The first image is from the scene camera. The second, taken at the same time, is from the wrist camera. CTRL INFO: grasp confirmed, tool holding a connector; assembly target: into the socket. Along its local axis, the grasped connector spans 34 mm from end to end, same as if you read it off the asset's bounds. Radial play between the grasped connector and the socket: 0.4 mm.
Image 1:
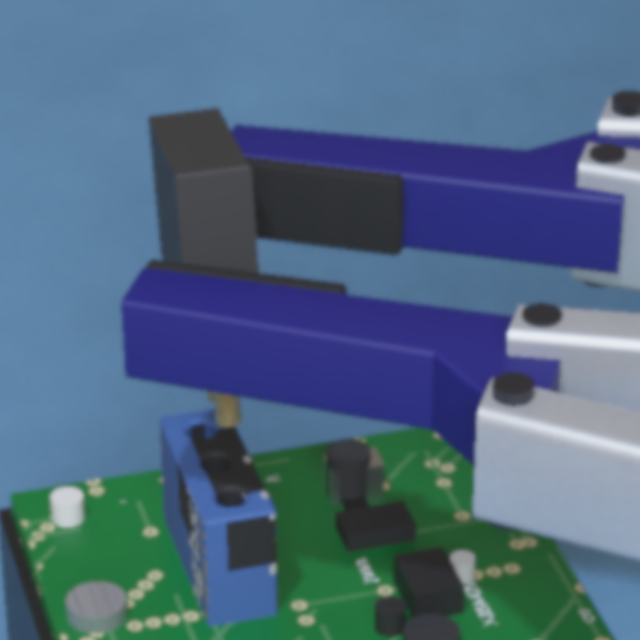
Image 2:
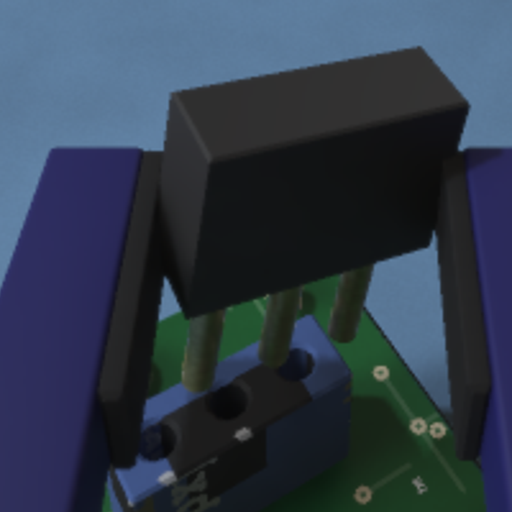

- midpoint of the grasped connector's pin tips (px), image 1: [219, 397]
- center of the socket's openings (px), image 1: [216, 462]
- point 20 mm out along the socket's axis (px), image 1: [211, 325]
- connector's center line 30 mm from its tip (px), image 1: [200, 168]
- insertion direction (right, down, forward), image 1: [0.03, 0.78, 0.63]
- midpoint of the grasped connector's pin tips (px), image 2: [272, 354]
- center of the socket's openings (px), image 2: [228, 399]
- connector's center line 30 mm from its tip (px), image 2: [320, 127]
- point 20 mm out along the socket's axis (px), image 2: [221, 278]
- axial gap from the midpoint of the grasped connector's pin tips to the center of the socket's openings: 6.7 mm
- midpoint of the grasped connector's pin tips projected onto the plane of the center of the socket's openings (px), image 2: [273, 391]
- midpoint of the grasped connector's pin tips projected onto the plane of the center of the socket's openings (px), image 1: [220, 441]

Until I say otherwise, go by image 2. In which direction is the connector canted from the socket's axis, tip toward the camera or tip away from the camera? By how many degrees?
toward, 5°

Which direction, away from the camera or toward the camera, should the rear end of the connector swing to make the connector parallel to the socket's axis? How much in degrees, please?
toward, 5°

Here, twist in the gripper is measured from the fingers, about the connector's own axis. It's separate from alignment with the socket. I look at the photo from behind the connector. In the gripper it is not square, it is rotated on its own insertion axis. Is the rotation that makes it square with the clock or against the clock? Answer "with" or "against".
with

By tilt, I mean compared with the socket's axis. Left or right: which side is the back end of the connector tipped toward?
Right

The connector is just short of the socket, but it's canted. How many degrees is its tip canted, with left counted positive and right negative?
+9°

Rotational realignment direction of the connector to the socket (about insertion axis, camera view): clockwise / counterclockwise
counterclockwise

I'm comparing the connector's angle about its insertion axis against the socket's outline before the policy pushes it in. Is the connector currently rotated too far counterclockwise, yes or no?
No.

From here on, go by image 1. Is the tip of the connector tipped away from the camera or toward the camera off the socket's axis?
toward

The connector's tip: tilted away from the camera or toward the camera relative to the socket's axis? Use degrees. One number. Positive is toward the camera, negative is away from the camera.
10
